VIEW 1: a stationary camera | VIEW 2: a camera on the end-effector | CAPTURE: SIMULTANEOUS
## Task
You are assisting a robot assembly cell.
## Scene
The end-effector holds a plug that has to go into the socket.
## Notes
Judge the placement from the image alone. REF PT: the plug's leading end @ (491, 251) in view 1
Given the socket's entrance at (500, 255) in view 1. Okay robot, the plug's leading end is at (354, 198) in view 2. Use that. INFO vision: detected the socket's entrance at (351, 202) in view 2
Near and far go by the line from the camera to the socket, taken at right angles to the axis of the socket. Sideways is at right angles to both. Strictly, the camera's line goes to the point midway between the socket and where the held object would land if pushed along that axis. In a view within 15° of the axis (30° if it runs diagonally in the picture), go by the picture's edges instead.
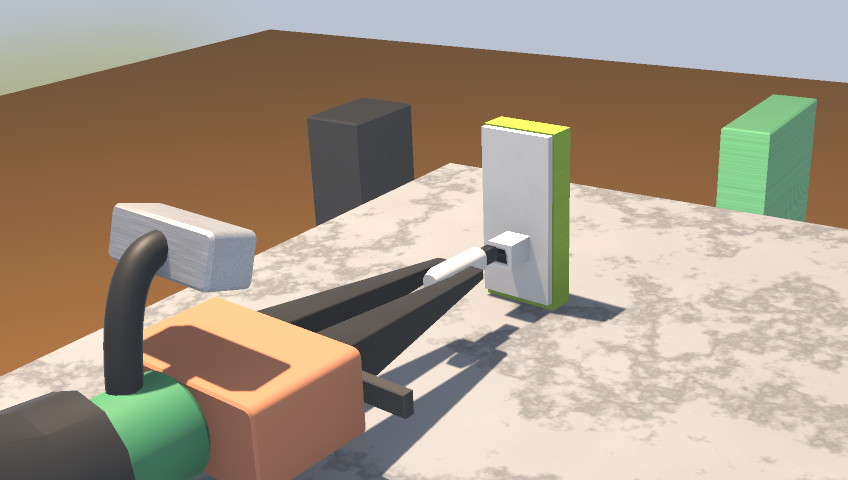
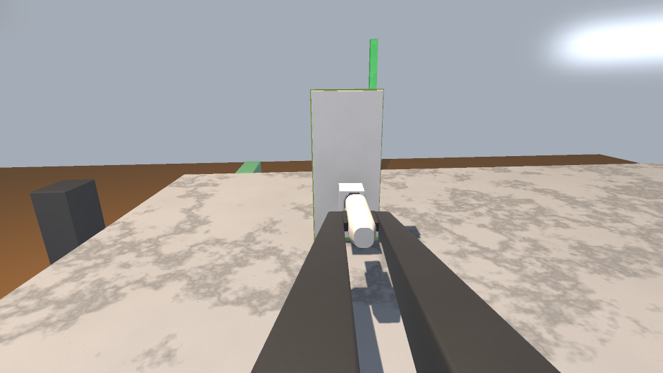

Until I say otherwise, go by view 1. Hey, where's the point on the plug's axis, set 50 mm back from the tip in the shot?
(433, 281)
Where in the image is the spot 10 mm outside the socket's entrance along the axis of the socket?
(489, 261)
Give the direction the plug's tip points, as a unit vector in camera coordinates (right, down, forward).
[0.62, -0.29, 0.73]
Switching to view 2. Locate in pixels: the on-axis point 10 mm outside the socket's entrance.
(352, 208)
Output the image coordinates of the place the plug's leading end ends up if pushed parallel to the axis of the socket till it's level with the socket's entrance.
(353, 193)
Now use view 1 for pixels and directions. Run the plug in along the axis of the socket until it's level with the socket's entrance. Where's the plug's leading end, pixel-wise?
(501, 246)
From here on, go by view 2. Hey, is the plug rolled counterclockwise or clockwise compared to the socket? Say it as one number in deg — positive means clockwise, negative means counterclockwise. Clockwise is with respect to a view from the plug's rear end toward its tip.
0.5
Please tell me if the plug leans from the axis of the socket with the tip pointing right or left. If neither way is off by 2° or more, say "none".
none
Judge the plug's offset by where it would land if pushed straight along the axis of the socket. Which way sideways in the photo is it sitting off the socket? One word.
right
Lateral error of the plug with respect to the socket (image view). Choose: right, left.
Right
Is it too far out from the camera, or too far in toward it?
Too far in toward the camera, 5.1 mm.
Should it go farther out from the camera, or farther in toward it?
Farther out from the camera, 5.1 mm.
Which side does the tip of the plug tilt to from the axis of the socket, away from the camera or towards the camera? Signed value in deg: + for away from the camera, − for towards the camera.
1.2
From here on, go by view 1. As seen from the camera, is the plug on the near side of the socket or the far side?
near
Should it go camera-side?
No.
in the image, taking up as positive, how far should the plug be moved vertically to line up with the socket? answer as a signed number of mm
-4.0 mm
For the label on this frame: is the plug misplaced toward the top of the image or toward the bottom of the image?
Top
